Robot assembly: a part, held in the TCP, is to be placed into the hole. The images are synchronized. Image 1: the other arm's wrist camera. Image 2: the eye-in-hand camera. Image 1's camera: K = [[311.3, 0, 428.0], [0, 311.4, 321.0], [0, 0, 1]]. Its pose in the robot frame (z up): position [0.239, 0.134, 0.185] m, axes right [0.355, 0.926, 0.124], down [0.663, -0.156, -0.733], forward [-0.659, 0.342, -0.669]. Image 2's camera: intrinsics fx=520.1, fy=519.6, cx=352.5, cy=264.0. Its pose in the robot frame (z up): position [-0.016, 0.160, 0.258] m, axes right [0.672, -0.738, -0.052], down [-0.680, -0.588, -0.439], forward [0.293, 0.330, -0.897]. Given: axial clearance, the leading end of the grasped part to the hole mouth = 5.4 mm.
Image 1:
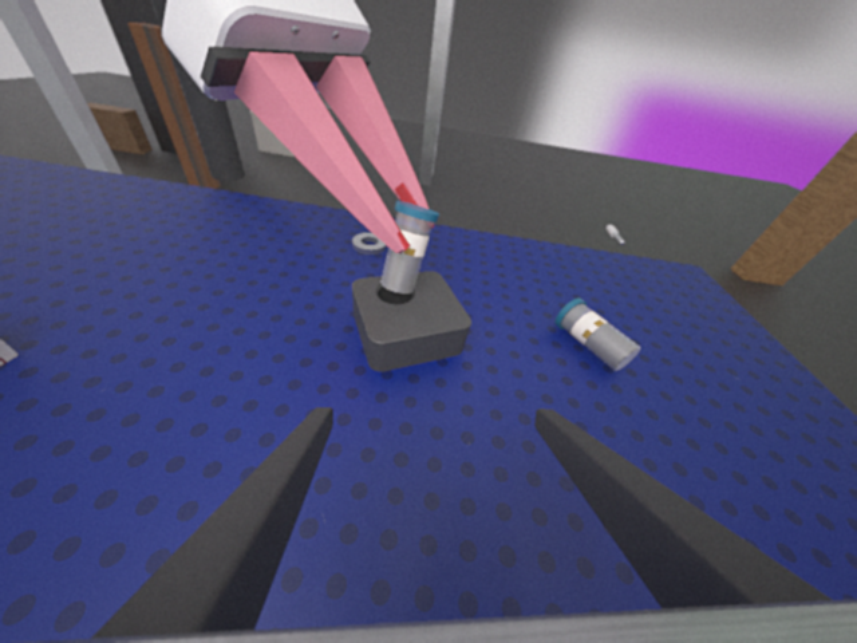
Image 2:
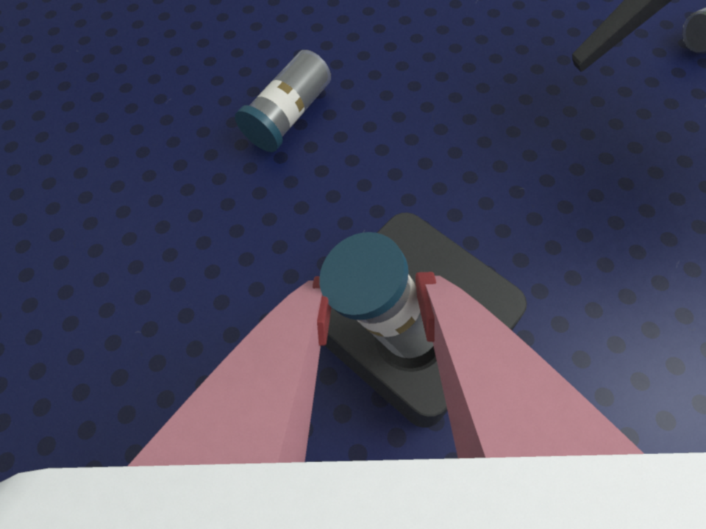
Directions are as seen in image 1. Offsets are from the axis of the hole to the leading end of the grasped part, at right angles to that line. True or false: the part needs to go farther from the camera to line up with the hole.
True

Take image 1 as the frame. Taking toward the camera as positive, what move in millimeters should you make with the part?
-0.9 mm

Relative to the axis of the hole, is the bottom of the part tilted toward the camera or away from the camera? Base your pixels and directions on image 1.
toward

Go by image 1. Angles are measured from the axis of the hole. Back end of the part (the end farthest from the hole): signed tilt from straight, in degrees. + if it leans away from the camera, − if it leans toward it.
16.2°

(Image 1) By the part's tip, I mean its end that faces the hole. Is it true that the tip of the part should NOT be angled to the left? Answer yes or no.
yes

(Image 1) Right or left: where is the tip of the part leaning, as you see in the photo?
left
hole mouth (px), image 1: (395, 291)
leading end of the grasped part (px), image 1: (397, 287)
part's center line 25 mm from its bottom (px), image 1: (404, 257)
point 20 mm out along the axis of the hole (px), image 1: (396, 271)
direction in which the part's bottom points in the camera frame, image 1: [-0.28, 0.87, 0.41]
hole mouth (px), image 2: (409, 336)
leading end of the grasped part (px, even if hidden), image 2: (411, 329)
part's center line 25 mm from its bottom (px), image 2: (393, 309)
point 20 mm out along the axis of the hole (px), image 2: (412, 321)
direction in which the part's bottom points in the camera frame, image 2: [0.37, 0.43, 0.82]
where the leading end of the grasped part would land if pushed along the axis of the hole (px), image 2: (410, 333)
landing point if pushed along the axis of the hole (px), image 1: (396, 292)
